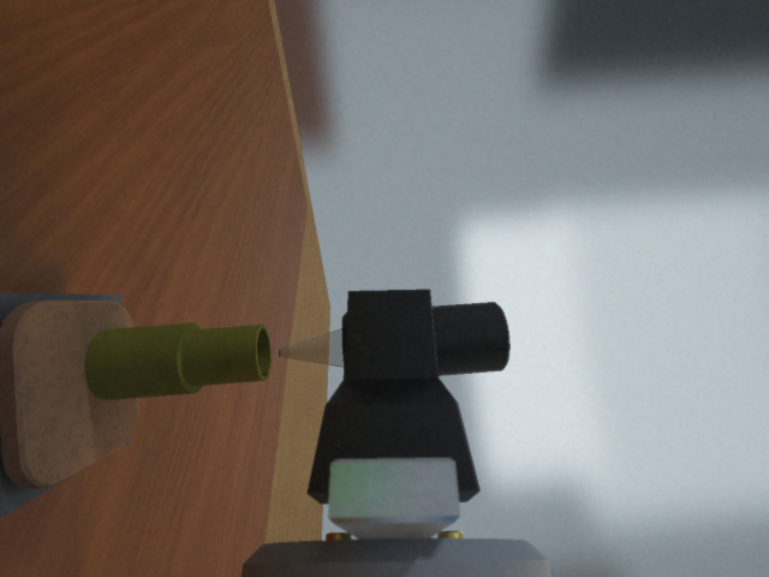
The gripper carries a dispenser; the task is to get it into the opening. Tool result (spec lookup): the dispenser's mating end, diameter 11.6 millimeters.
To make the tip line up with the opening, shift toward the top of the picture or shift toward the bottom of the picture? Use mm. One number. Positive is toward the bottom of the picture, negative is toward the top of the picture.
0
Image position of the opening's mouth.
(264, 352)
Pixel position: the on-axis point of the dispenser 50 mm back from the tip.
(450, 339)
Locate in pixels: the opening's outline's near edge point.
(257, 352)
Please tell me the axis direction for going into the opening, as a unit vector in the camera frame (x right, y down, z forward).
[-1.00, 0.07, -0.02]
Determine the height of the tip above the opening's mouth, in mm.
4 mm
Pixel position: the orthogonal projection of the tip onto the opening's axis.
(278, 351)
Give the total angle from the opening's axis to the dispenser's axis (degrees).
0°
